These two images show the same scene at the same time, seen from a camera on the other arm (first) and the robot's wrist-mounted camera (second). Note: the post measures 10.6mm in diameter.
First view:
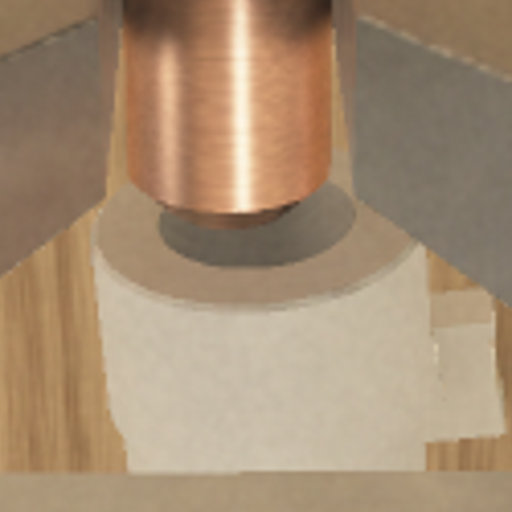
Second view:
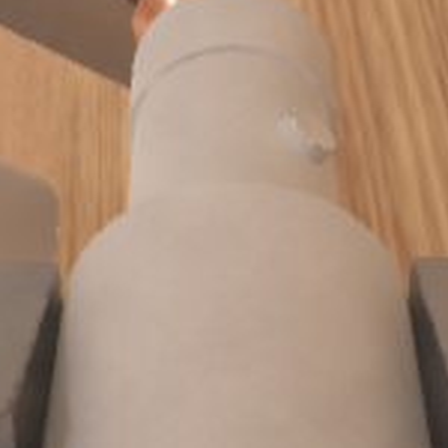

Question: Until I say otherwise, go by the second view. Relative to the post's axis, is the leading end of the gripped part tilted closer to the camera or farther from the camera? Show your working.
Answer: If it were straight, the gripped part would be seen about 33° from end-on
It's seen about 31° from end-on
Its rear end leans 33 - 31 = 2° closer to the camera, so its leading end points farther from the camera
Answer: Farther
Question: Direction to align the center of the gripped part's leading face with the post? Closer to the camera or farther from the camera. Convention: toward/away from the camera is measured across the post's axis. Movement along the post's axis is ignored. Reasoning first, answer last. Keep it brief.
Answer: The second view: leading end at (231, 74), post at (185, 37)
The first view: leading end at (256, 216), post at (229, 200)
Let g be the gap along the axis, d the offset away from the second view's camera, and s the offset to the right in the second view
s ≈ 4.9 mm
In the second view it looks 2.7 mm out along the axis: 0.52 g + 0.85 d - 0.03 s = 2.7
In the first view it looks 0.9 mm out along the axis: 0.89 g - 0.23 d - 0.38 s = 0.9
Solving: g = 3.4 mm, d = 1.3 mm
Answer: Closer
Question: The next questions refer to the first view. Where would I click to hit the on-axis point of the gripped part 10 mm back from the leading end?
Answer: (269, 371)
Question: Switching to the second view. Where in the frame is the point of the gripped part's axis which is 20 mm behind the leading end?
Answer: (233, 201)
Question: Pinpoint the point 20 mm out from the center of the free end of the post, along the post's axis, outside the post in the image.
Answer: (164, 162)
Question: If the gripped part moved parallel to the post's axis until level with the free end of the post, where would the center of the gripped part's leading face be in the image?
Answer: (234, 55)
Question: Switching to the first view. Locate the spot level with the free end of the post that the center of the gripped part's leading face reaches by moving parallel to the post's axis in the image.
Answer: (255, 160)
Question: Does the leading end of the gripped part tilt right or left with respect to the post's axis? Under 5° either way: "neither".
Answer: neither
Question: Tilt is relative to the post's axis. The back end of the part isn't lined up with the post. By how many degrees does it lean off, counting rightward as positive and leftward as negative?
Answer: +4°
